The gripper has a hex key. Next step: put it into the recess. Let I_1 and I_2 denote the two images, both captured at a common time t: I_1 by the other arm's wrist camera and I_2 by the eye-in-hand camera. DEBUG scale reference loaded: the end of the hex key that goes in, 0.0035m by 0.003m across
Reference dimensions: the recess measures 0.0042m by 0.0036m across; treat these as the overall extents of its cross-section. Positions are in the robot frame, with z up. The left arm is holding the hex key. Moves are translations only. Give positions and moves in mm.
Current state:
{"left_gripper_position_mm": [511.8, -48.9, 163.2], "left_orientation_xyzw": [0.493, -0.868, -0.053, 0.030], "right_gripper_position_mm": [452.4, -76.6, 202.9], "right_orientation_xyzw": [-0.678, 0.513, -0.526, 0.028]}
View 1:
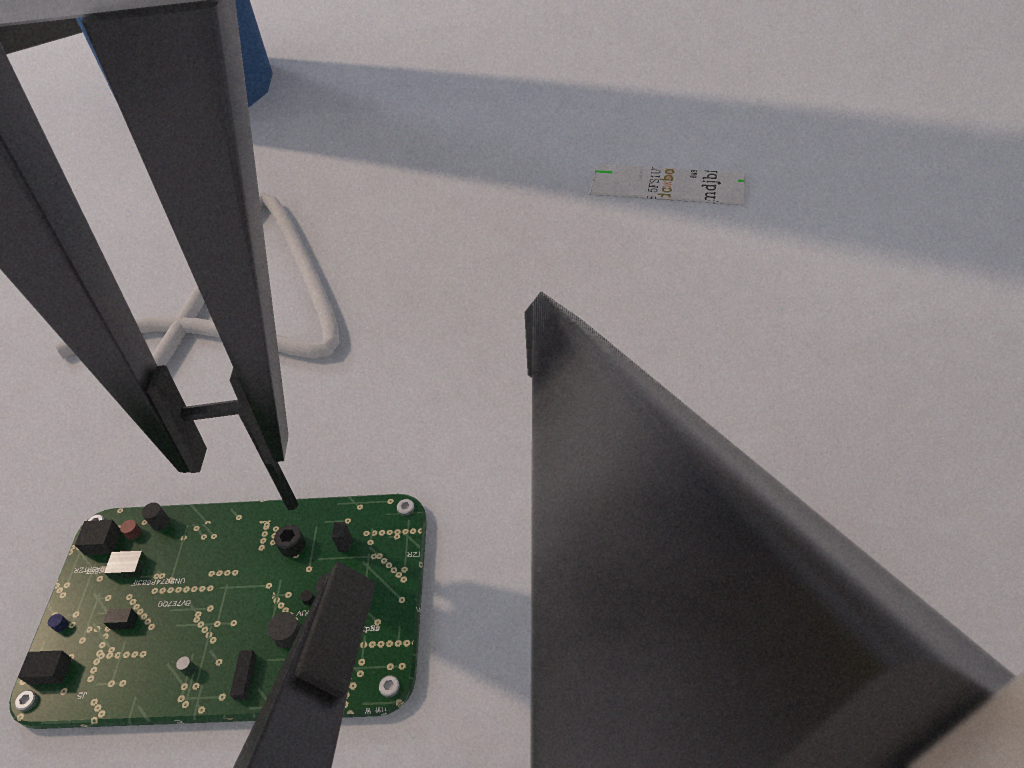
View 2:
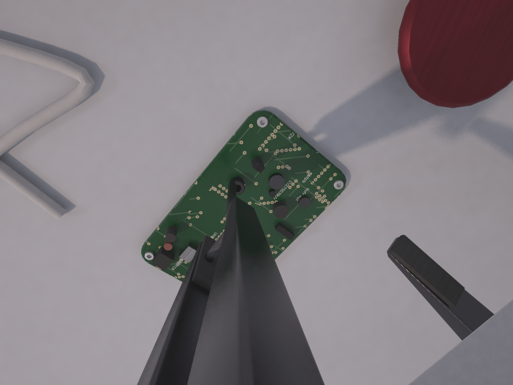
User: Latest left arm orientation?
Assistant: [0.493, -0.868, -0.053, 0.030]
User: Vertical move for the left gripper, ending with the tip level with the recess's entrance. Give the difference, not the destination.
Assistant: [0.0, 0.0, -6.4]
